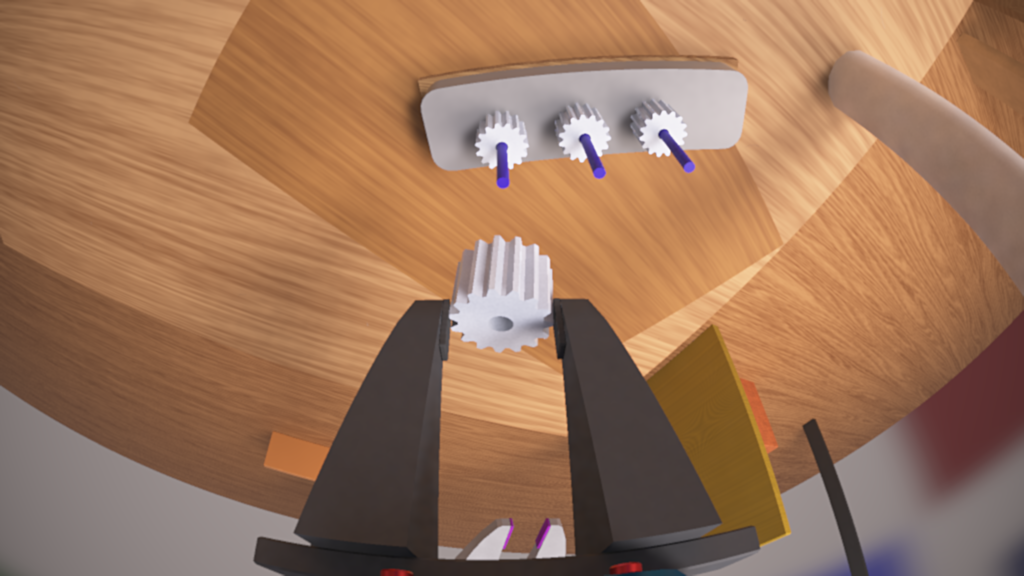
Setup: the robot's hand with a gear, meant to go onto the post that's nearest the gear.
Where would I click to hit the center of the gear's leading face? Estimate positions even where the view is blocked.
x=504, y=270

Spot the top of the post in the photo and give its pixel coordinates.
x=503, y=183

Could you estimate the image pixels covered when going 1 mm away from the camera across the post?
1.8

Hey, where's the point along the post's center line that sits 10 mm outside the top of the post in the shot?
x=503, y=194

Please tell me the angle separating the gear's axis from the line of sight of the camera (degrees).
46°

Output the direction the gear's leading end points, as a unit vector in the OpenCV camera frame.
[0.04, -0.75, 0.66]

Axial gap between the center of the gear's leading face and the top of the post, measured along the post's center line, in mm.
77.8 mm

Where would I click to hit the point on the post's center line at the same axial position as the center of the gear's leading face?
x=507, y=301

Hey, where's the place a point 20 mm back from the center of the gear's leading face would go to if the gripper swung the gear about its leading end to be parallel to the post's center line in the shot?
x=506, y=319

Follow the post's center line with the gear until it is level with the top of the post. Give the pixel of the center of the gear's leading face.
x=501, y=157

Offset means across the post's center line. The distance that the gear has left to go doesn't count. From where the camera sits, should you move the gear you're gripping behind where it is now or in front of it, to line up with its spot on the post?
Behind

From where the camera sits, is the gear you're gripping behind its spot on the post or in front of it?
In front

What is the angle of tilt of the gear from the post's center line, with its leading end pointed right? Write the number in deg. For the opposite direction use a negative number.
4

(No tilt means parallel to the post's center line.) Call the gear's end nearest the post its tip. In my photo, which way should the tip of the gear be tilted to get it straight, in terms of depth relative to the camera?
Away from the camera

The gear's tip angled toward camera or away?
toward
